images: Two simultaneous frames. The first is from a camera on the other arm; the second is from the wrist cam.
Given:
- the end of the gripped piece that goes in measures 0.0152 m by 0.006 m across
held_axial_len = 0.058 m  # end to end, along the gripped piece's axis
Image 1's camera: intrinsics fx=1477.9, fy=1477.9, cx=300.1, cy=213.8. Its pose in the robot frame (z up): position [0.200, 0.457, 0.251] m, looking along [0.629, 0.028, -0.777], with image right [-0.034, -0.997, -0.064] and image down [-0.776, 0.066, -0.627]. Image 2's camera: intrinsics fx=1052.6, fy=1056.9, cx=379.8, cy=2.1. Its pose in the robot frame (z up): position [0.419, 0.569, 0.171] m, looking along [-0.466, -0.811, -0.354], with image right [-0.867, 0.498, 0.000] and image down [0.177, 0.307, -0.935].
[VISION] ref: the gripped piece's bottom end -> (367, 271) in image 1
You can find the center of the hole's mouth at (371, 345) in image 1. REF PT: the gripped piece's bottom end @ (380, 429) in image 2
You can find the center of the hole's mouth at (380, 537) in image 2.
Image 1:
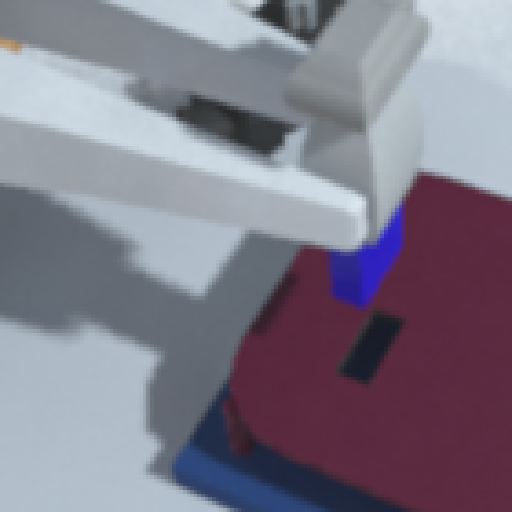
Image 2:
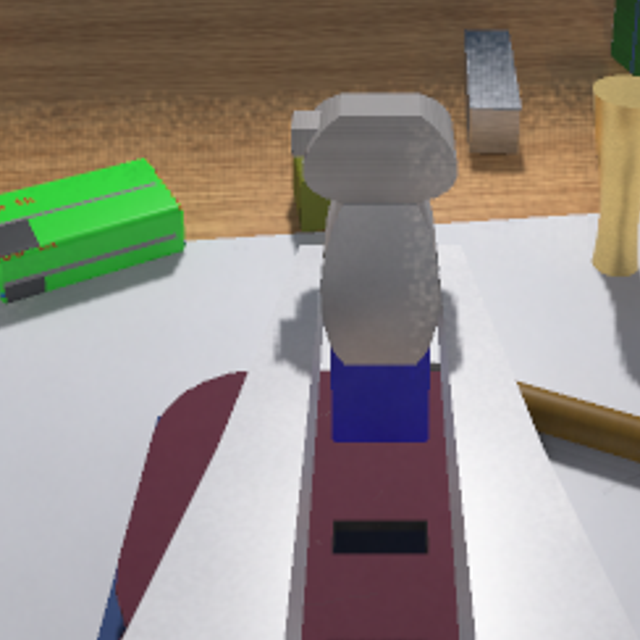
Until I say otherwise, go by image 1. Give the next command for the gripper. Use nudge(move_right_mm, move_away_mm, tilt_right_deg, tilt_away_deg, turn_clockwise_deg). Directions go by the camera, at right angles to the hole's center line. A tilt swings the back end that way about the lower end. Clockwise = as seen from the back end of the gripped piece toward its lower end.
nudge(0.0, 0.0, 0, 0, 0)
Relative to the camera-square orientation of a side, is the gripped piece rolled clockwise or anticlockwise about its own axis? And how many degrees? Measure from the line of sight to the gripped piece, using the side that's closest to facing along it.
Clockwise, 29°
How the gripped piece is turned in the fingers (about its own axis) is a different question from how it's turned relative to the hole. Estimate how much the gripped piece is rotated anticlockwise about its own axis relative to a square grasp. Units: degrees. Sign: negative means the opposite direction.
0
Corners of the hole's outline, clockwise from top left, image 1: (374, 308), (405, 320), (367, 384), (336, 371)
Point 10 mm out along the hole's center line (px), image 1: (369, 314)
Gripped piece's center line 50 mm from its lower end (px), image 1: (357, 67)
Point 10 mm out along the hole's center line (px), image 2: (380, 491)
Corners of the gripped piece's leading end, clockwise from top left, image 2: (336, 416), (424, 416), (425, 442), (334, 442)
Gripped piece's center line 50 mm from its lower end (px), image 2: (380, 153)
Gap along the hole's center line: 22.9 mm
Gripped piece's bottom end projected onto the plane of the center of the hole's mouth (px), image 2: (380, 537)
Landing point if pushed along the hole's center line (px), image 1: (371, 345)
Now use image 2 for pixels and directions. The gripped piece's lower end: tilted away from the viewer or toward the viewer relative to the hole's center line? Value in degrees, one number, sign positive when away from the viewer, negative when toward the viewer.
0
